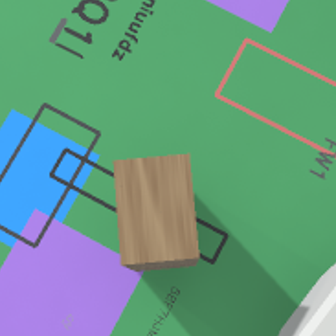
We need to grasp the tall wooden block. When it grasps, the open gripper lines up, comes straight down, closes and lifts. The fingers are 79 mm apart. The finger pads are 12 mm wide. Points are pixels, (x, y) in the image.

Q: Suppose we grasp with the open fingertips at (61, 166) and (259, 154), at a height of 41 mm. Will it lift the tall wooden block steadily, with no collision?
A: No
